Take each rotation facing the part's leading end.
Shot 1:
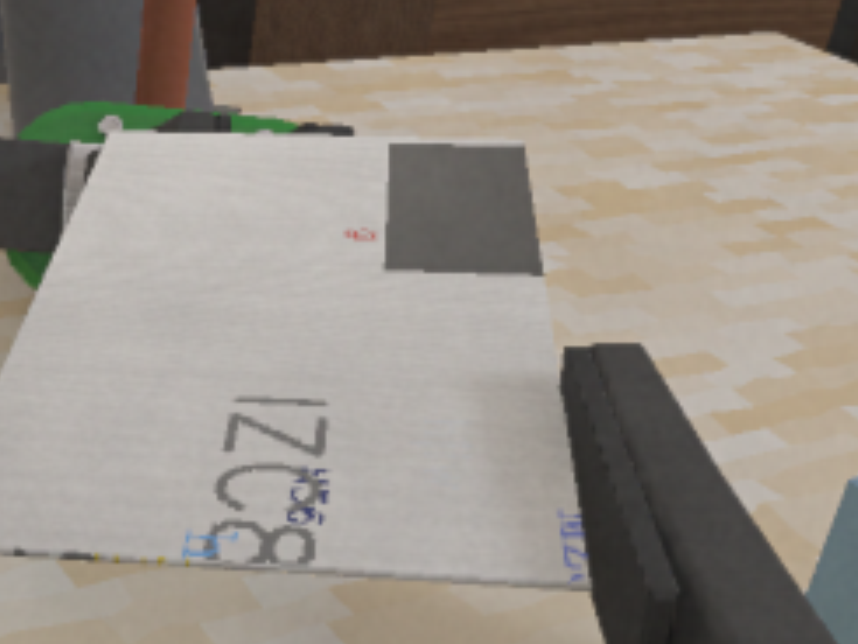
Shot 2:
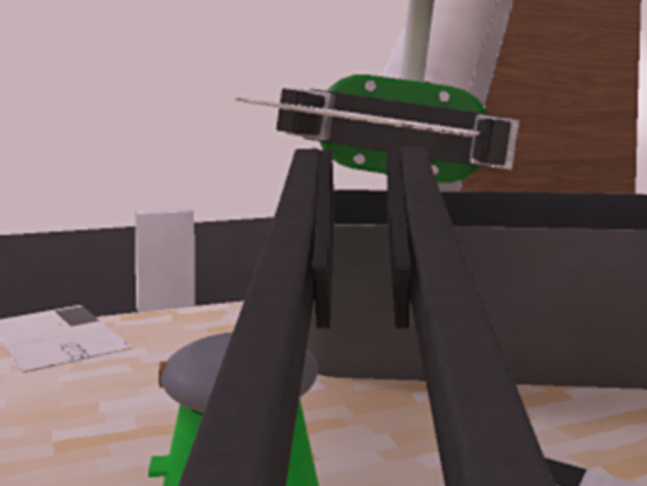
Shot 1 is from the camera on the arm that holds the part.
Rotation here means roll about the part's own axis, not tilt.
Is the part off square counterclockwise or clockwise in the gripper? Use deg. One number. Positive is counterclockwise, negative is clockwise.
0.0

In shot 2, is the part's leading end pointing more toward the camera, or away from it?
Toward
